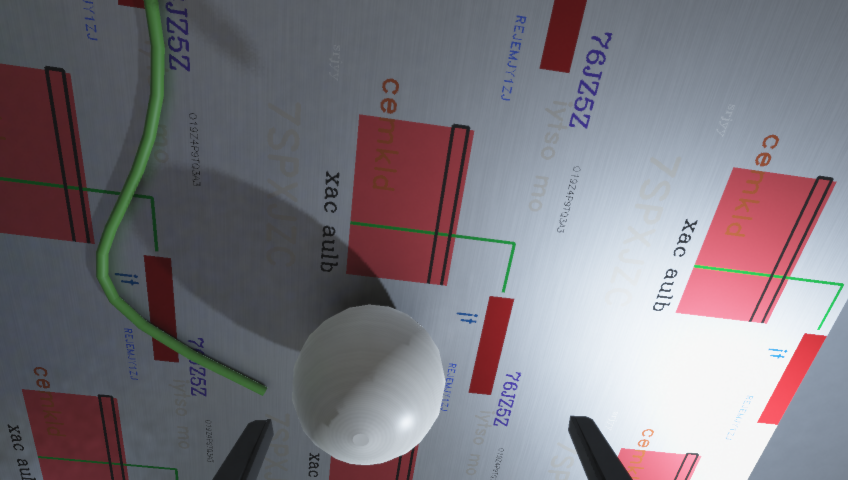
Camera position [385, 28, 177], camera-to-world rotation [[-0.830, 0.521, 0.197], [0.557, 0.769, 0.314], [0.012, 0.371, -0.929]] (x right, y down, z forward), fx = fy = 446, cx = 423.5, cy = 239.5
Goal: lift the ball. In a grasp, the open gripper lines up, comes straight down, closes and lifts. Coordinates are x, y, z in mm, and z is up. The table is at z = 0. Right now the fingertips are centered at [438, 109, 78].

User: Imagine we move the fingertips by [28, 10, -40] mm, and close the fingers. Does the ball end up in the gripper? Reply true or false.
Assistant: true

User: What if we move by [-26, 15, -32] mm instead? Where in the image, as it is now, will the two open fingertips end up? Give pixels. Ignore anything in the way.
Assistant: [384, 352] and [624, 350]

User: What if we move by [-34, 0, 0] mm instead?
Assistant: [369, 370] and [681, 367]

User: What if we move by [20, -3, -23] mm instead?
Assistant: [243, 394] and [491, 391]

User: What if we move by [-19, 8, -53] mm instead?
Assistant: [364, 316] and [578, 314]

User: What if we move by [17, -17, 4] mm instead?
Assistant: [178, 424] and [490, 420]

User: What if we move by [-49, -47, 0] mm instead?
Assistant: [301, 204] and [666, 201]

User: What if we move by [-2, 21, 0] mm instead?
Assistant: [323, 468] and [604, 464]
